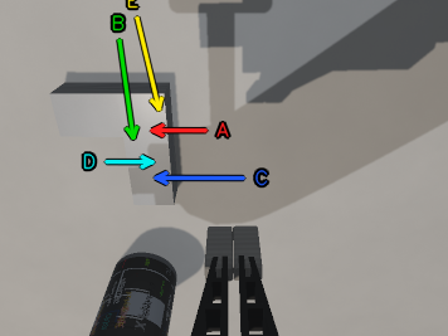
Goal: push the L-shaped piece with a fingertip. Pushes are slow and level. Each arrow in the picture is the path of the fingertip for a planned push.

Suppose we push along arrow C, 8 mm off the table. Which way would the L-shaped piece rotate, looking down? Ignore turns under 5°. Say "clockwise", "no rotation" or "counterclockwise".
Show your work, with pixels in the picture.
The push goes from [243, 178] to [156, 177].
In the picture, it goes mostly left.
The center of mass is at [132, 134].
The push's line passes below the center of mass.
Pushing left, below the center of mass, turns it clockwise.
Answer: clockwise
